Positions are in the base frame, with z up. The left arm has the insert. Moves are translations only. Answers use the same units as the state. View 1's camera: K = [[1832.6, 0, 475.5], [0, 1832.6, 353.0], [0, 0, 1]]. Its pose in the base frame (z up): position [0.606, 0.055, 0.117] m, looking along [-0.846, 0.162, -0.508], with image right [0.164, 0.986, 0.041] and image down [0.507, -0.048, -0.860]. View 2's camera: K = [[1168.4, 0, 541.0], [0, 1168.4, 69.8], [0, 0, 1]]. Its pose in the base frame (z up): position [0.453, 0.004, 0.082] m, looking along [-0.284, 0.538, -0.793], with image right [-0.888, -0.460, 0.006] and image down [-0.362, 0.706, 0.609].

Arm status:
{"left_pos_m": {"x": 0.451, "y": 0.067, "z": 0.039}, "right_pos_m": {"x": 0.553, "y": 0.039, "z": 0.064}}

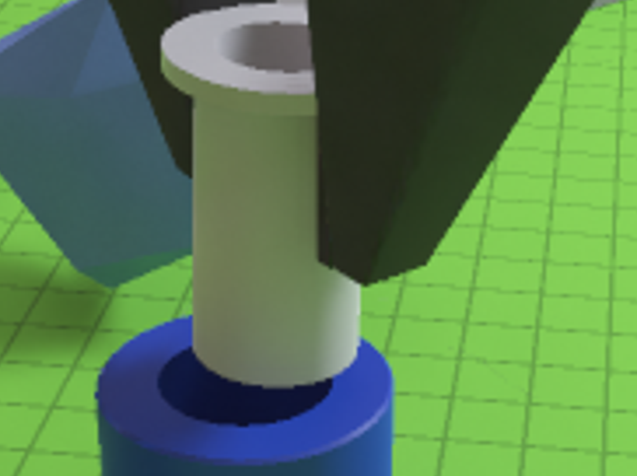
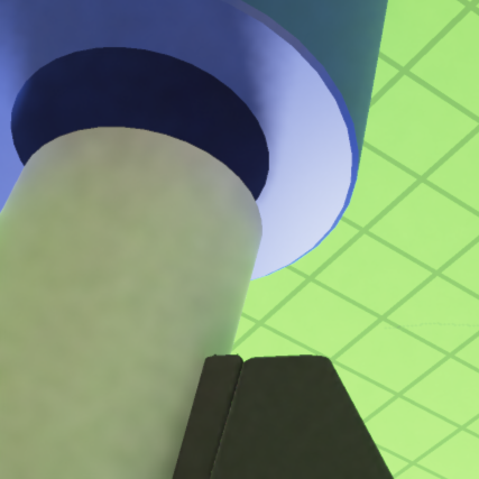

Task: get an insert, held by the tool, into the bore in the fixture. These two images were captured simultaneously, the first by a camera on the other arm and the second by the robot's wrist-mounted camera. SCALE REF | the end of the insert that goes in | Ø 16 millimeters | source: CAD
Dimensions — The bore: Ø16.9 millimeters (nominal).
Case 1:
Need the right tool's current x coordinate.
0.553
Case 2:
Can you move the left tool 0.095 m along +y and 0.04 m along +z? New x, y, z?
{"x": 0.451, "y": 0.162, "z": 0.079}
